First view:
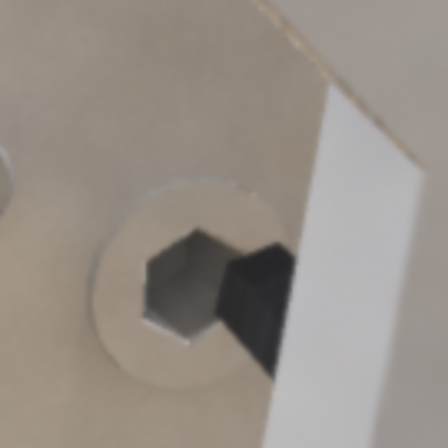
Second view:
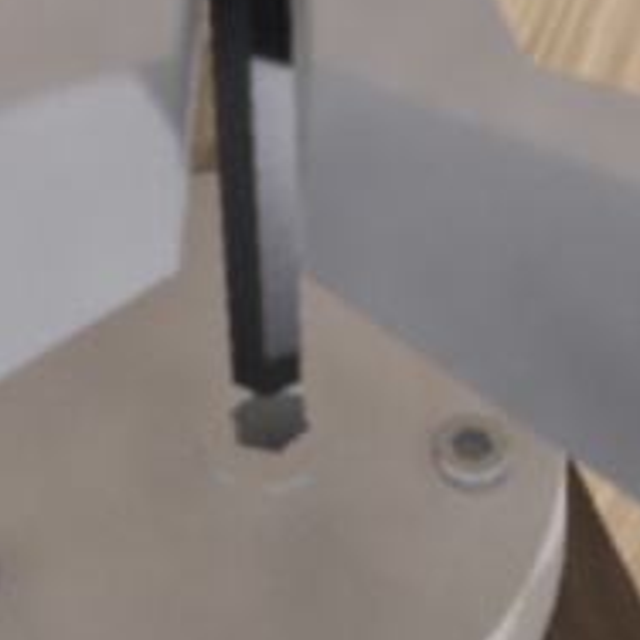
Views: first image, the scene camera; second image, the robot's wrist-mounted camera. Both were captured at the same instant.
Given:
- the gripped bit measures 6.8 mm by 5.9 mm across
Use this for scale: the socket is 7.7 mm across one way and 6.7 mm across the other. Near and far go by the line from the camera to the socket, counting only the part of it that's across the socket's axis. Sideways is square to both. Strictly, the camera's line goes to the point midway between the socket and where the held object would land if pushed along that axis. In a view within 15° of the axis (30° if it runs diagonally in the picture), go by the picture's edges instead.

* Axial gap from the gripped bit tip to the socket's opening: 9.9 mm
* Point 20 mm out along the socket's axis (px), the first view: (340, 404)
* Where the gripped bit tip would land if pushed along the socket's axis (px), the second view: (281, 447)
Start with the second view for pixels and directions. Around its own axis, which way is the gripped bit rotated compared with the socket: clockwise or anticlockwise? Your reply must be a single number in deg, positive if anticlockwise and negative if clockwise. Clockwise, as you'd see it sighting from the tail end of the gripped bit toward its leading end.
-10
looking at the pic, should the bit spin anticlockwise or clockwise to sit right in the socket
anticlockwise
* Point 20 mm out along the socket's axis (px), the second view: (240, 255)
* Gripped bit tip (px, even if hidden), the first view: (262, 290)
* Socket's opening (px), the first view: (194, 286)
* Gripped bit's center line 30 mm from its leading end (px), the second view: (253, 71)
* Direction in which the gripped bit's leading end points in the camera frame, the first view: [-0.19, -0.32, 0.93]
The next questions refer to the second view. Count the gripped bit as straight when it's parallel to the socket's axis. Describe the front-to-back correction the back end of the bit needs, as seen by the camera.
Leaning toward the camera
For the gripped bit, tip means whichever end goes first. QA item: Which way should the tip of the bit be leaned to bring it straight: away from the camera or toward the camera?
The tip should be leaned 2° away from the camera.
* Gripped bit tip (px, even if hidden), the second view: (267, 370)
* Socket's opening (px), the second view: (270, 416)
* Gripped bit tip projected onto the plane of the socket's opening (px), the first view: (192, 235)
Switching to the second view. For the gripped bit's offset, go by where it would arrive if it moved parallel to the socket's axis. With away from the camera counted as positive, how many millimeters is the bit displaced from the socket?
-3.5 mm
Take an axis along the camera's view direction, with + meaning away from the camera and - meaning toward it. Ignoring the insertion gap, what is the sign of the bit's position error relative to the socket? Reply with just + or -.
-
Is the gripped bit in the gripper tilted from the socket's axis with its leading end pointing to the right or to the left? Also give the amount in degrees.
Left, 6 degrees
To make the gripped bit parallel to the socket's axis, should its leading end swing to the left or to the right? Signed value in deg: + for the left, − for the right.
-6
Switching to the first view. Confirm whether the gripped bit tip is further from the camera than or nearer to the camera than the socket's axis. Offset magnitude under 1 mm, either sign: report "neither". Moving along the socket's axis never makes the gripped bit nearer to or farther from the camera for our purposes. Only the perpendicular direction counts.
Nearer
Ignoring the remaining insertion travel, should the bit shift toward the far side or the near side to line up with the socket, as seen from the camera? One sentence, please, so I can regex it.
It should shift toward the far side.
